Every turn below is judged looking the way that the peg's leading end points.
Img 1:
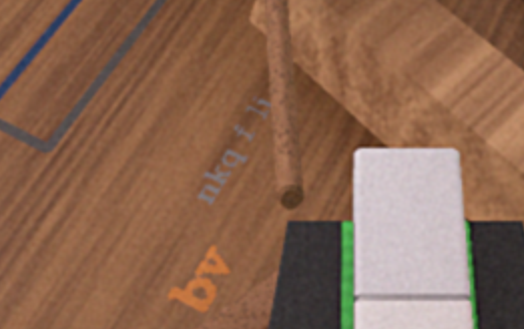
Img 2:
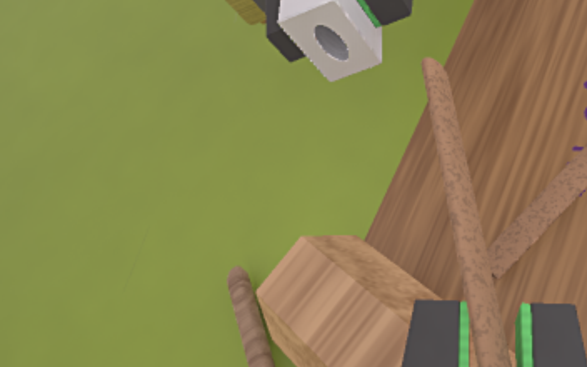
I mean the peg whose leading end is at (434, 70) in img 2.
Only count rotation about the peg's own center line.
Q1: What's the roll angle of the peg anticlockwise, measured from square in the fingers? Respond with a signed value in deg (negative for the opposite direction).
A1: 27
